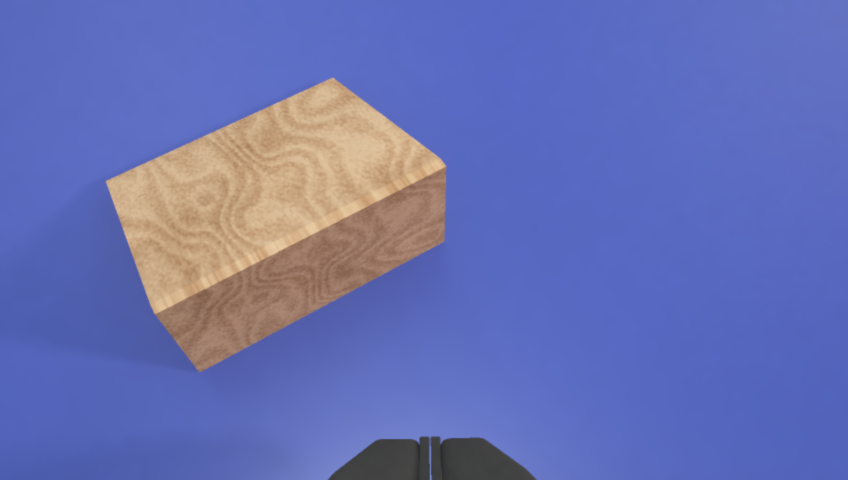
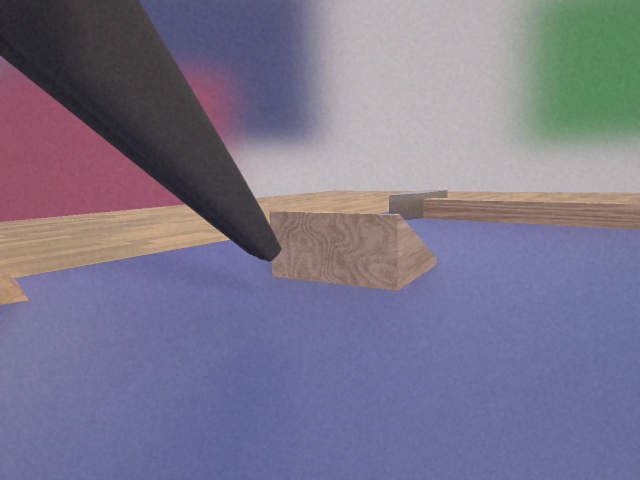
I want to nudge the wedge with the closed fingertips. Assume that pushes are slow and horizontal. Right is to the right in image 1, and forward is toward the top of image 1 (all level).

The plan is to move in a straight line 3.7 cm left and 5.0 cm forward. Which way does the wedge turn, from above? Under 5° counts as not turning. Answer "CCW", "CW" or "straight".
CW

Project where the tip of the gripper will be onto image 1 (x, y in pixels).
(229, 180)

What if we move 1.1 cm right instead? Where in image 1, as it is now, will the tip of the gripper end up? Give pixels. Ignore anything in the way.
(503, 453)

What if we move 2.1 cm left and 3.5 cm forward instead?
(312, 253)

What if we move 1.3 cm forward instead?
(429, 372)
